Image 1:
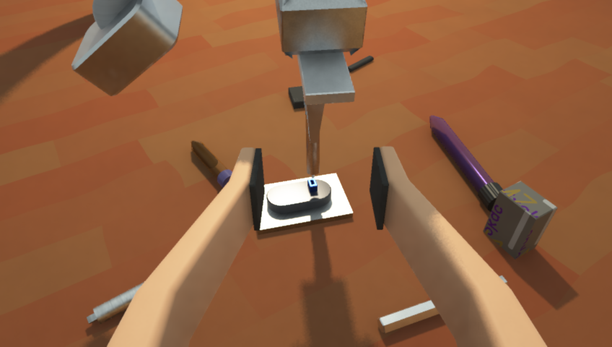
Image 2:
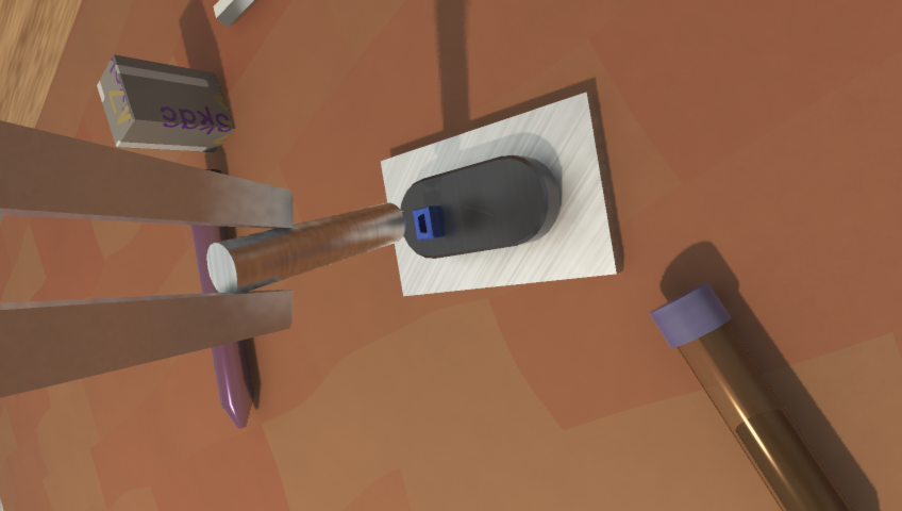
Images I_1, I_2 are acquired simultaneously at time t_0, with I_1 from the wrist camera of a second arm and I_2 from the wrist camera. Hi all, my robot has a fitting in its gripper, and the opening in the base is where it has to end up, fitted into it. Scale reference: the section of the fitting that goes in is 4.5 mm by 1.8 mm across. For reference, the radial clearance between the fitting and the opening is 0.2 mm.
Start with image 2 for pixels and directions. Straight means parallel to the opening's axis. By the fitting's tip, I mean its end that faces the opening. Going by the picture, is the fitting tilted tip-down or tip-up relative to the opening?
tip-up
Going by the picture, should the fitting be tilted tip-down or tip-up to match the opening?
tip-down
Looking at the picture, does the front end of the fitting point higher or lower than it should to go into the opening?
higher
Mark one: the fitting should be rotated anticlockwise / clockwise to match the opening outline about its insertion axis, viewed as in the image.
anticlockwise
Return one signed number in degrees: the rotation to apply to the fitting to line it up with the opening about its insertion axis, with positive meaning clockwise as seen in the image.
-19
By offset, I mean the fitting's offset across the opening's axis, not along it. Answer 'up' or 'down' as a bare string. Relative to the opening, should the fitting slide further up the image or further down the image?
down
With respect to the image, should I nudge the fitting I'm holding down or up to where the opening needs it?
down
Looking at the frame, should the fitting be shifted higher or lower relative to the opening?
Lower
